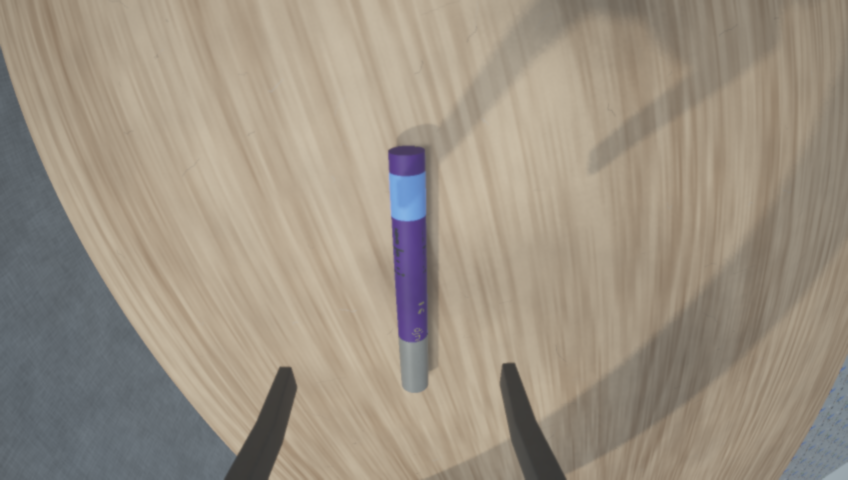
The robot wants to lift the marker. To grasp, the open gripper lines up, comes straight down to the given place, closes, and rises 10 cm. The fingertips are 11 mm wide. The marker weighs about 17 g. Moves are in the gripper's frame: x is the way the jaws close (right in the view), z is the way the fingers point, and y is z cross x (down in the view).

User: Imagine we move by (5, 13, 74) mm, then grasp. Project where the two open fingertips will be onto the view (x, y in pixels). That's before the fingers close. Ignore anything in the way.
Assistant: (341, 289) and (484, 285)

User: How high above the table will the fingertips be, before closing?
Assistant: 9 mm

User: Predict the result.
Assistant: It's held firmly, and lifts cleanly.

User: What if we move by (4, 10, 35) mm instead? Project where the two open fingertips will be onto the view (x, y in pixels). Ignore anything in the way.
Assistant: (325, 335) and (494, 331)

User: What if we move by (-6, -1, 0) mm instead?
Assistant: (278, 375) and (483, 373)

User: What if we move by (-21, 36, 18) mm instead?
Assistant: (276, 402) and (438, 404)

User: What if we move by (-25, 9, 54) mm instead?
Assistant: (273, 308) and (426, 306)
